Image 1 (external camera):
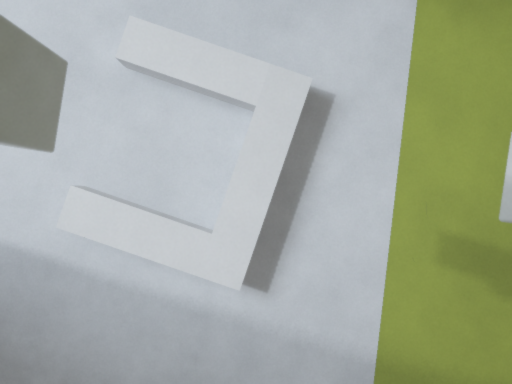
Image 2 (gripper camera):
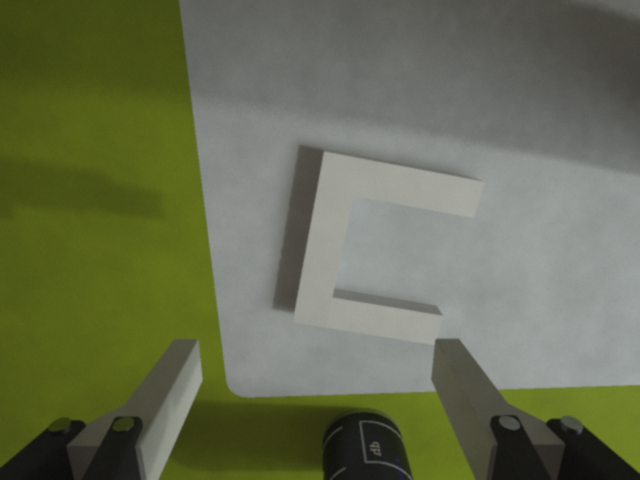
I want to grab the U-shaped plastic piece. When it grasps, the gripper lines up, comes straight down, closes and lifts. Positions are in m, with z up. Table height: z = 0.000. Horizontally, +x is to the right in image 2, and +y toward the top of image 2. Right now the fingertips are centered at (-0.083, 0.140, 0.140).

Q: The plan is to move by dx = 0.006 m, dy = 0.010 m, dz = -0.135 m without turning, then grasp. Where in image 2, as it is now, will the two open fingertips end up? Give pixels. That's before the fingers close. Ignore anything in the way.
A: (264, 229) and (385, 229)

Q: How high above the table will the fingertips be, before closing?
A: 0.005 m

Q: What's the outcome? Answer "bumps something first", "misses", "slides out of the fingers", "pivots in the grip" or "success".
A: success

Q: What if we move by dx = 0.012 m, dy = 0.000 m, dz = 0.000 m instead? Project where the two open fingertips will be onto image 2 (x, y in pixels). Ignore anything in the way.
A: (233, 360) and (466, 359)

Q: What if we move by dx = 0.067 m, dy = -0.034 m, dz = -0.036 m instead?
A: (372, 375) and (546, 375)

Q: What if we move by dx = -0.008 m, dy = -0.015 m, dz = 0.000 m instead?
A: (182, 395) and (407, 394)

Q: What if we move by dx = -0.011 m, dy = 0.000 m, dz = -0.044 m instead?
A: (203, 303) and (381, 303)
